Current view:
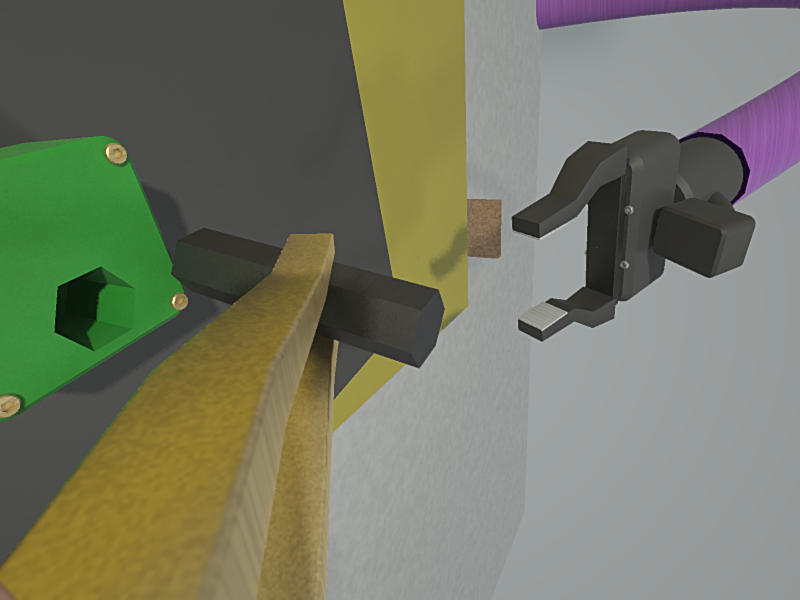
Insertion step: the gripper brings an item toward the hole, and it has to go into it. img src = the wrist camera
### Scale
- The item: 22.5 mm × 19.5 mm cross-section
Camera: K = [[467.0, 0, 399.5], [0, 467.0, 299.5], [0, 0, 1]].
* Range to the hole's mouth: 16.5 cm

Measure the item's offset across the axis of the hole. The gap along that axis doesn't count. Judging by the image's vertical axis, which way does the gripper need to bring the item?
Down

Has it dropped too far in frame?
No
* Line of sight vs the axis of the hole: 30 degrees
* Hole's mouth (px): [97, 309]
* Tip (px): [197, 259]
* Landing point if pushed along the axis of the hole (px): [188, 258]

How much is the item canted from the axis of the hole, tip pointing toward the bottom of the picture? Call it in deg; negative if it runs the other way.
-7
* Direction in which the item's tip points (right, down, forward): [-0.89, -0.25, 0.38]

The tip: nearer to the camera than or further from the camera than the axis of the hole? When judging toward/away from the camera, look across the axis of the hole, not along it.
Further

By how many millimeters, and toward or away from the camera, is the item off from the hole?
27 mm away from the camera.
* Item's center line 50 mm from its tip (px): [317, 295]
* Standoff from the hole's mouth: 5 mm
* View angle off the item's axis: 44 degrees

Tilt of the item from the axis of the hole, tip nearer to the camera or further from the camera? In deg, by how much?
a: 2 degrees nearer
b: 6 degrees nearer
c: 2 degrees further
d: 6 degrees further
b

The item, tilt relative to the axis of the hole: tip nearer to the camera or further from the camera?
Nearer
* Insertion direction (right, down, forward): [-0.87, -0.12, 0.47]
